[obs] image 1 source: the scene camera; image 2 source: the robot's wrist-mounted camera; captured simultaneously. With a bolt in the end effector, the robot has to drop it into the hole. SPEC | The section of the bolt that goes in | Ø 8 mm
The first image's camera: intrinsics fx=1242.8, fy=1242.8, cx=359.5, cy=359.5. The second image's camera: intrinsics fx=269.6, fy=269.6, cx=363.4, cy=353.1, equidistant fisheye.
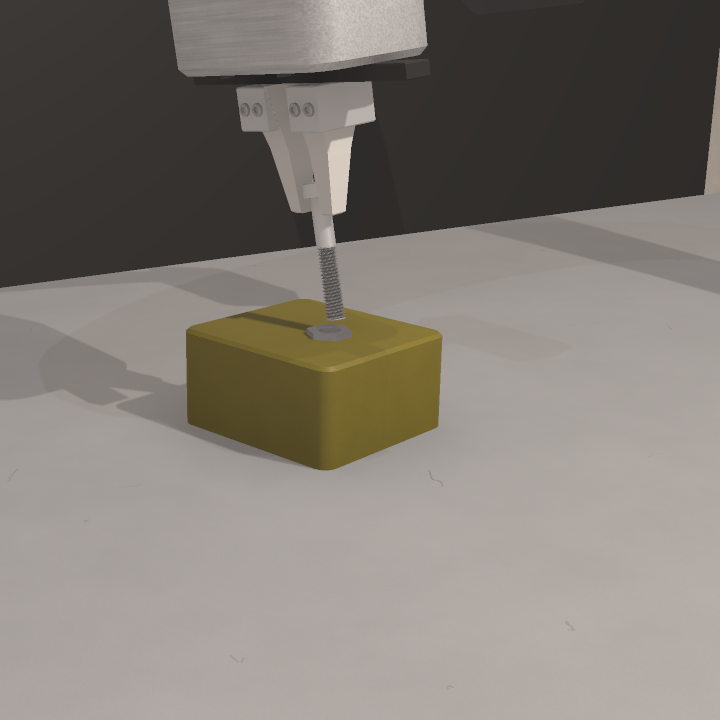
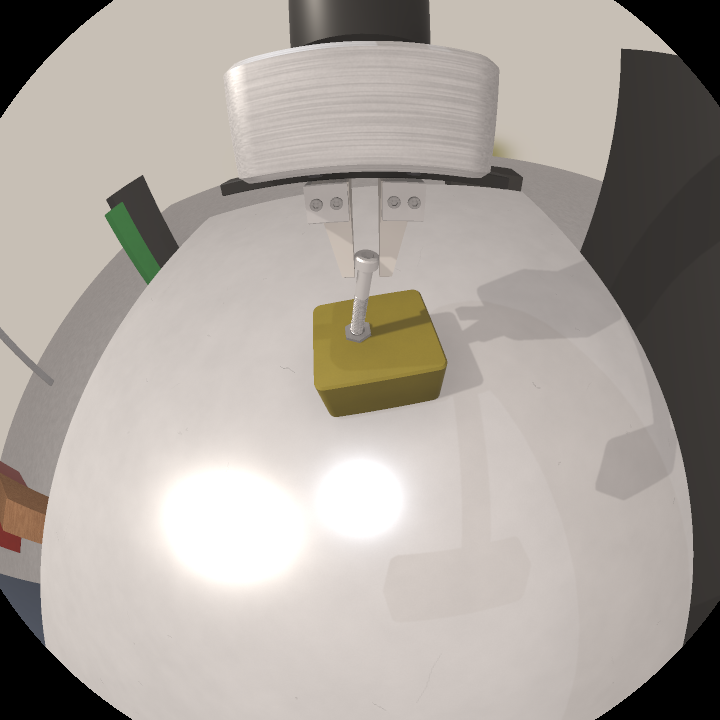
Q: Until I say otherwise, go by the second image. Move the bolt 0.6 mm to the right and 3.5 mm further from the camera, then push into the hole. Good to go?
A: Not yet. Swing the bolt's back end 13° to the left, pivoting on its tip. Then make that move, and push it straight in.
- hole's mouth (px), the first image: (329, 329)
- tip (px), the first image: (336, 319)
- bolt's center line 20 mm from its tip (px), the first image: (329, 269)
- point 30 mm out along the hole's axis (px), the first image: (330, 255)
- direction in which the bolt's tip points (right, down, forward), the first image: [0.13, 0.98, 0.13]
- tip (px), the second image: (356, 330)
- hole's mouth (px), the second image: (357, 329)
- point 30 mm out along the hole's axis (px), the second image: (350, 294)
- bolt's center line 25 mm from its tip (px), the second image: (361, 300)
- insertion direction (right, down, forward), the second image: [0.12, 0.60, 0.80]
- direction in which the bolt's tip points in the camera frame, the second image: [-0.11, 0.60, 0.79]
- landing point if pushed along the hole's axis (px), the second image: (357, 334)
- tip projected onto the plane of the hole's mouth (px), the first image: (336, 328)

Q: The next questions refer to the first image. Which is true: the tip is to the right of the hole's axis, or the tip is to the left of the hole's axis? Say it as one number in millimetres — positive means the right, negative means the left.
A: 2.7

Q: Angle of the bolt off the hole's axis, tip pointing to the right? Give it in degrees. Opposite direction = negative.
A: 9

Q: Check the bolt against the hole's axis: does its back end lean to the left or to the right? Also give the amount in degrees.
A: 9° left
